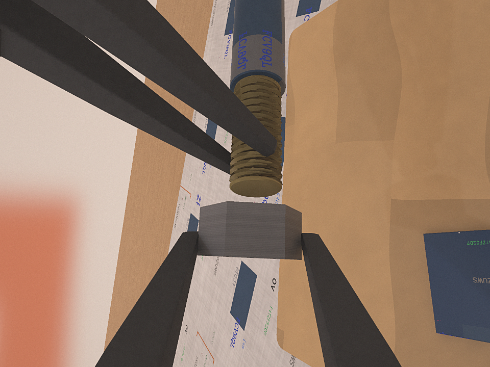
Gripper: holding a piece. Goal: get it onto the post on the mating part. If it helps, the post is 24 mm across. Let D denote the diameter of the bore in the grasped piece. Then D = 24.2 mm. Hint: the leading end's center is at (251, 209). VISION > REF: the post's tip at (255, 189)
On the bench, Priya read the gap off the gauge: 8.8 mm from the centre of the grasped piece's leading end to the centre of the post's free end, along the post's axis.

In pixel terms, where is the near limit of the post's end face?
(255, 179)

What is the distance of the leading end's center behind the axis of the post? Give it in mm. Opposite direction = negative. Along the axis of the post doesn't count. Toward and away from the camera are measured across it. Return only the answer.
1.7

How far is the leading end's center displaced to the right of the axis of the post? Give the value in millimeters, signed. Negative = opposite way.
-1.5

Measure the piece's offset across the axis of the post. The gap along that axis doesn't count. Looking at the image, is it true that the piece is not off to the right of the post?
Yes

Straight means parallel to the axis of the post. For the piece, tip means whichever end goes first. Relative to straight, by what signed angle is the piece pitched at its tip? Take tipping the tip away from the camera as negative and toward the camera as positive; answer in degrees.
+9°

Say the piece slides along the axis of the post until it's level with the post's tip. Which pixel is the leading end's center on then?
(252, 190)

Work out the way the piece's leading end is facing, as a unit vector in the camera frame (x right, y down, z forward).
[0.04, -0.97, 0.22]

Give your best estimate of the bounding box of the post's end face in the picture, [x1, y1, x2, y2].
[230, 179, 280, 197]

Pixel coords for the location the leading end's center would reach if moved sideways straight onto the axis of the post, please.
(255, 208)

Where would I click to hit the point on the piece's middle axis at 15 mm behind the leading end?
(250, 244)

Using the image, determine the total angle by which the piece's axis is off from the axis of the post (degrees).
9
